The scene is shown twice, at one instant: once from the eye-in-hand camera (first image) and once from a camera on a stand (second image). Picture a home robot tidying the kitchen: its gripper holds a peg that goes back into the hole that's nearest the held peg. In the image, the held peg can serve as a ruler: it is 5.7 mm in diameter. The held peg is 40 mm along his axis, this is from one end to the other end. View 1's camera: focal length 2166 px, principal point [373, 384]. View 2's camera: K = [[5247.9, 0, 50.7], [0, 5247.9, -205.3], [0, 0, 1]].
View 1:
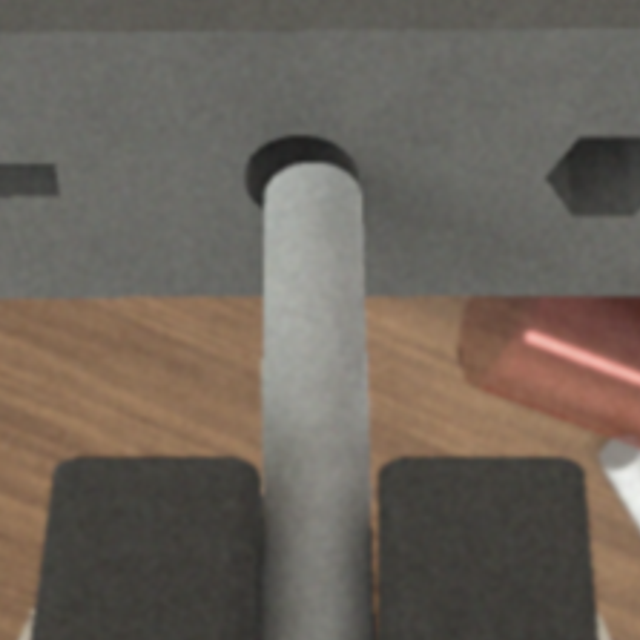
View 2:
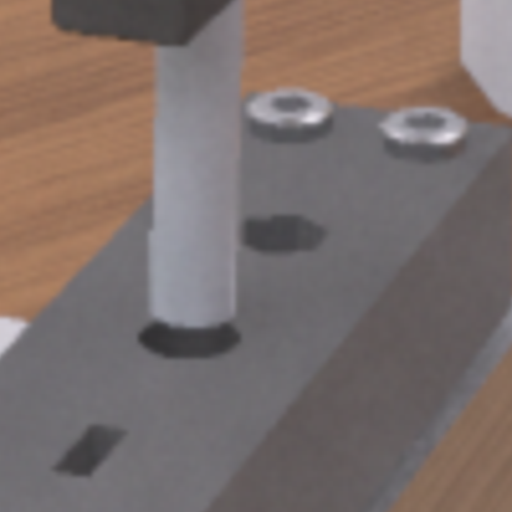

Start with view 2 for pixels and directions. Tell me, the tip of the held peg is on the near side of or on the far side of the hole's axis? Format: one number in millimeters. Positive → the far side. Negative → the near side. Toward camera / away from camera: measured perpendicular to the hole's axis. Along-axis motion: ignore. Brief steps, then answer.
View 2: tip at [192, 309], hole at [189, 337]
View 1: tip at [313, 198], hole at [301, 179]
Let g be the gap along the axis, d the offset away from view 2's camera, and s the offset to the right in view 2
s ≈ 0.2 mm
In view 2 it looks 1.9 mm out along the axis: 0.91 g + 0.42 d = 1.9
In view 1 it looks 0.7 mm across the axis (right is positive): 0.91 d + 0.41 s = 0.7
Solving: g = 1.8 mm, d = 0.7 mm
=> 0.7
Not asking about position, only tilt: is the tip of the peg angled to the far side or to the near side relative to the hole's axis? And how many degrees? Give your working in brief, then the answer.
If it were straight, the peg would be seen about 65° from end-on
It's seen about 66° from end-on
Its tail end leans 66 - 65 = 1° to the far side, so its tip points to the near side
=> Near side, 1 degree
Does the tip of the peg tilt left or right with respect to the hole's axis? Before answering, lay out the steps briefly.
Tip at [192, 309]
10 mm back along its center line: [196, 171]
If it were straight, that would be at [191, 172]
The difference has a component of 5.1 px right
At about 15.05 px/mm, that's 5.1 / 15.05 = 0.3 mm
Its tail end leans asin(0.3 / 10) = 2° that way, so its tip points left
=> Left
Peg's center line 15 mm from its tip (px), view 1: [315, 391]
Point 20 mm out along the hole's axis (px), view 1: [292, 432]
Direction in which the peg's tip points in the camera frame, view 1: [-0.03, -0.75, 0.66]
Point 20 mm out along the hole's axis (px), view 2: [186, 60]
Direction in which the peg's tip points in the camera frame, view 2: [-0.02, 0.95, 0.31]
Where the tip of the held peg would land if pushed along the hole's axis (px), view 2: [193, 333]
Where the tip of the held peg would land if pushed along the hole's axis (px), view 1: [313, 178]
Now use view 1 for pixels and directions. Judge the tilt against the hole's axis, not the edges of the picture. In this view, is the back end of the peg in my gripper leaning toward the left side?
No
